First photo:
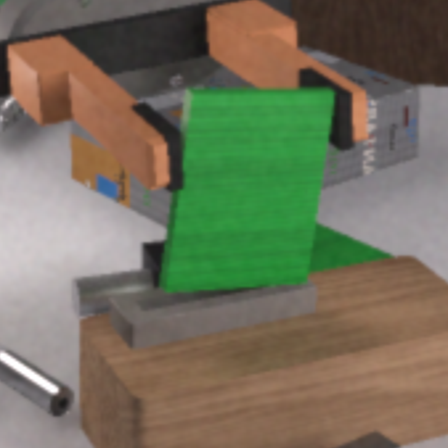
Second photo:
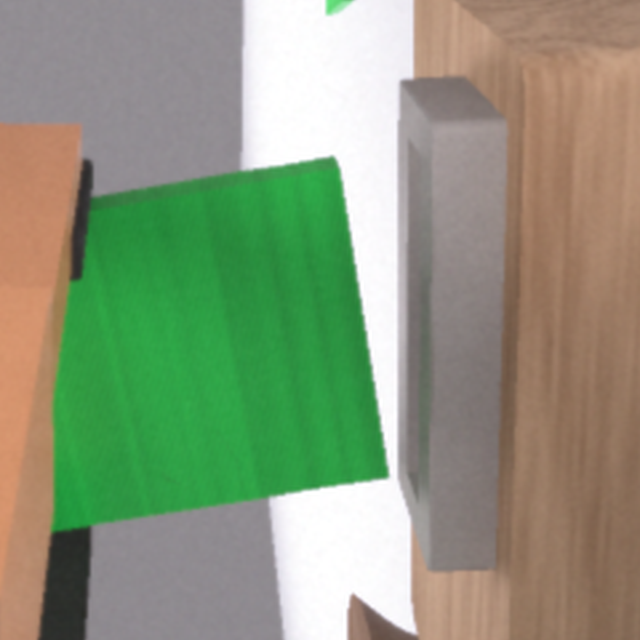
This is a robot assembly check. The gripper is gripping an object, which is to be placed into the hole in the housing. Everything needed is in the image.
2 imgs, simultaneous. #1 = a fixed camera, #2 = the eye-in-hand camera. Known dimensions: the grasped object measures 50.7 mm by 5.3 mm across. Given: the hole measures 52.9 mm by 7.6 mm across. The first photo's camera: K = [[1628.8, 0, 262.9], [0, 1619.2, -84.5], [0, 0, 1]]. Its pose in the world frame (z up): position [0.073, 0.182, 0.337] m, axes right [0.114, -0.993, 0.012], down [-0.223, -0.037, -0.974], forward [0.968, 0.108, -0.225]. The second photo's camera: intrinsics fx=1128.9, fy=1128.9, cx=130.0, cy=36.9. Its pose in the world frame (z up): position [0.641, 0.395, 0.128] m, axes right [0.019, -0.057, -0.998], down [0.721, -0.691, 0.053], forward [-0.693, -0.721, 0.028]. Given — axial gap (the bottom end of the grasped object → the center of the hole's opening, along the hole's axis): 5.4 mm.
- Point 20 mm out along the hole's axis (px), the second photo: [269, 330]
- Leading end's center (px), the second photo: [363, 319]
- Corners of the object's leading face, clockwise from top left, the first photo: [159, 285], [299, 277], [306, 283], [165, 292]
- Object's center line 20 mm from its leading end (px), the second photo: [229, 342]
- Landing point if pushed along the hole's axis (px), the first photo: [234, 300]
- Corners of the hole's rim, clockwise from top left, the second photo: [407, 135], [420, 155], [418, 505], [406, 472]
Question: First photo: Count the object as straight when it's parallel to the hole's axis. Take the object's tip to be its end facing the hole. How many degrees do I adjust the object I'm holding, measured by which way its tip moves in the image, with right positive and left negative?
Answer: 7°
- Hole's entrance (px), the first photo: [214, 291]
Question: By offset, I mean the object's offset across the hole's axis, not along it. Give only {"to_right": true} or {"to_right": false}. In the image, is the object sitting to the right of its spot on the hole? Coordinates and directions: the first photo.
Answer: {"to_right": true}
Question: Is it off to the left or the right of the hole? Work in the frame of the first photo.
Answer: right
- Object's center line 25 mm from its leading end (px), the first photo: [244, 212]
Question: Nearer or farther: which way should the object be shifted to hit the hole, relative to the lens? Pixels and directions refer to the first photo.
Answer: Farther
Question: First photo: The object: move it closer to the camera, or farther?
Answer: Farther
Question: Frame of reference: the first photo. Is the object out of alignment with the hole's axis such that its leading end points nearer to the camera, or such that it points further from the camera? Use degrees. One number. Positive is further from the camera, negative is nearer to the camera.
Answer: -3
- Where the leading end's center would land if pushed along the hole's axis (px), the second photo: [400, 318]
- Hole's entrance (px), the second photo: [413, 324]
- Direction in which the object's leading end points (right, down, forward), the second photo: [0.98, -0.18, -0.07]
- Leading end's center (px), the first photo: [234, 284]
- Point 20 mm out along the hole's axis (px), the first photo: [214, 235]
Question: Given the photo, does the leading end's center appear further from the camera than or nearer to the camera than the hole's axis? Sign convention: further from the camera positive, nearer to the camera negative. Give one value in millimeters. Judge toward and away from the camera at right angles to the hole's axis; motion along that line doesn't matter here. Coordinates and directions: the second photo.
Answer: 8.8
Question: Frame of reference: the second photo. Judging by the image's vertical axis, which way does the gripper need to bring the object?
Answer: Down
